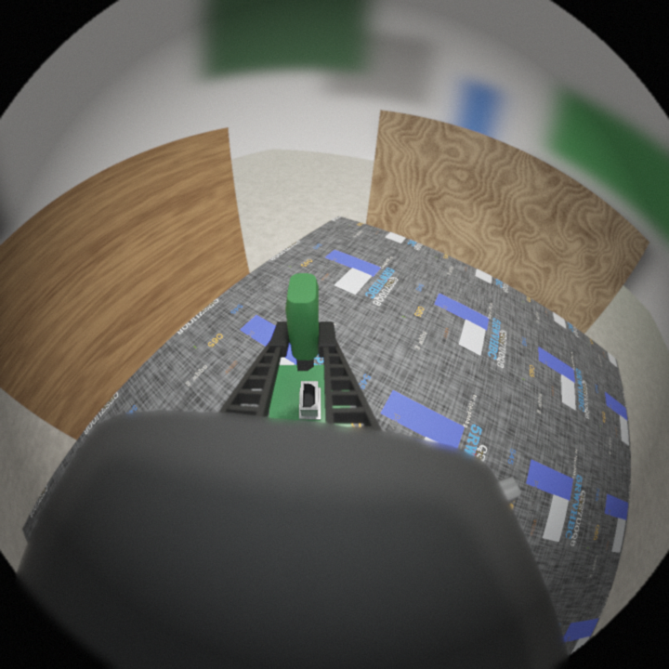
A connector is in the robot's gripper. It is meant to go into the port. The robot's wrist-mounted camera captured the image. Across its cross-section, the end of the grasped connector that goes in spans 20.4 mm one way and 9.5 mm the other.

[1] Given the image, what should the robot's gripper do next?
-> It's lined up and straight, so guide it straight in.

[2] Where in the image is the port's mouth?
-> (309, 395)

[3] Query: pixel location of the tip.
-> (306, 356)

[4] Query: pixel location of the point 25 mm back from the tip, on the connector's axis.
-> (304, 329)

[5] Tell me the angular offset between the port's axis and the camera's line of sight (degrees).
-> 25°

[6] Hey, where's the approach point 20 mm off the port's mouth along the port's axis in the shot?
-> (308, 383)

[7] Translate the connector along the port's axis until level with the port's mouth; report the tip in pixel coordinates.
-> (309, 395)
